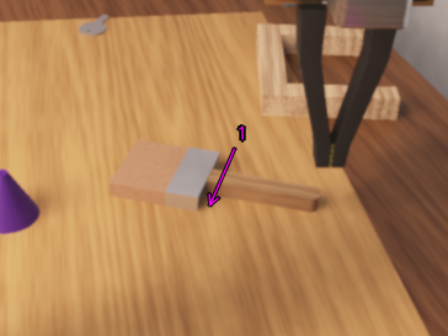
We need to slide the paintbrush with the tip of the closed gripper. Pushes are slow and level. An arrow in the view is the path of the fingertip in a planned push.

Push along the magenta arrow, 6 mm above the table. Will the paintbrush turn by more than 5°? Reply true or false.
true
